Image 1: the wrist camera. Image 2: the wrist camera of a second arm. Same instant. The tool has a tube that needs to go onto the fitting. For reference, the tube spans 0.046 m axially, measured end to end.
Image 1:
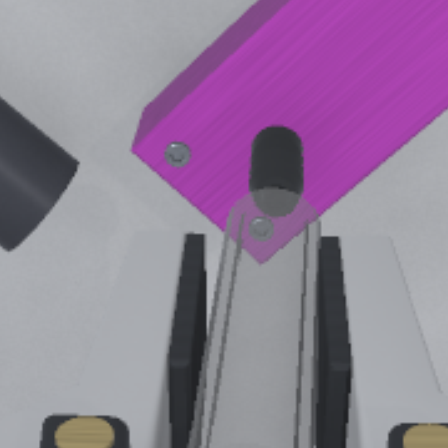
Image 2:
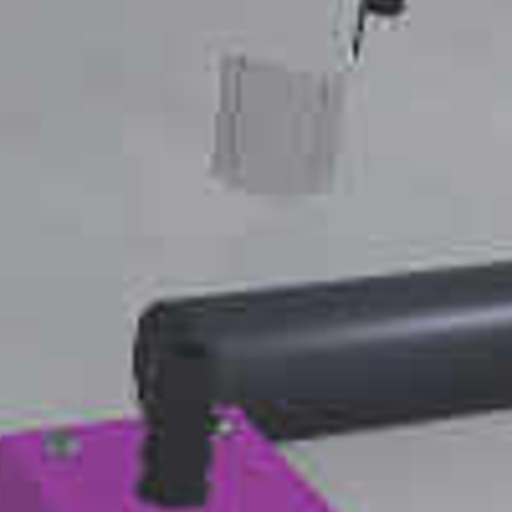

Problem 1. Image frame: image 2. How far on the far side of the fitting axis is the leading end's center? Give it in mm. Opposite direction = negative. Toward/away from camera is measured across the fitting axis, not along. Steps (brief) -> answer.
Image 2: leading end at (272, 177), fitting at (188, 352)
Image 1: leading end at (273, 228), fitting at (275, 197)
Let g be the gap along the axis, d the offset away from image 2's camera, and s the offset to the right in image 2
s ≈ 6.4 mm
In image 2 it looks 18.1 mm out along the axis: 0.9 g + 0.44 d - 0.01 s = 18.1
In image 1 it looks -0.2 mm across the axis (right is positive): -0.95 d - 0.3 s = -0.2
Solving: g = 21.1 mm, d = -1.8 mm
Final answer: -1.8

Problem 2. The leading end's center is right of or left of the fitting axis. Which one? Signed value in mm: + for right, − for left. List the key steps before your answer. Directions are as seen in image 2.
Leading end at (272, 177), fitting at (188, 352)
Gap along the axis ≈ 21.1 mm
Pushed straight on, it lands at (248, 367)
Its miss has a component of 61.4 px right
Scale that way ≈ 9.61 px/mm
Offset = 61.4 / 9.61 = 6.4 mm
Final answer: 6.4

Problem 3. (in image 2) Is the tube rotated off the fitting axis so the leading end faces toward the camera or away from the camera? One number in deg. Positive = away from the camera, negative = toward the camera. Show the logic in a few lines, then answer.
If it were straight, the tube would be seen about 69° from end-on
It's seen about 71° from end-on
Its back end leans 71 - 69 = 2° away from the camera, so its leading end points toward the camera
Final answer: -2
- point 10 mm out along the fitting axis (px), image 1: (275, 231)
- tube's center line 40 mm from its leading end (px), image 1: (252, 445)
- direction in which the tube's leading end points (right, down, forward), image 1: [0.04, -0.52, 0.85]
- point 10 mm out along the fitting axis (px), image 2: (198, 264)
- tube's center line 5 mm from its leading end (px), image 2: (277, 129)
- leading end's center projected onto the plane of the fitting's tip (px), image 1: (275, 156)

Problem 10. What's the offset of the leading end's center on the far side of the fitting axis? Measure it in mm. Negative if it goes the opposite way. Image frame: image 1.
-6.6

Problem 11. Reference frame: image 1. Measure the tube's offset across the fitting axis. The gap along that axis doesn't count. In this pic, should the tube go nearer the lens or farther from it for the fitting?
Farther
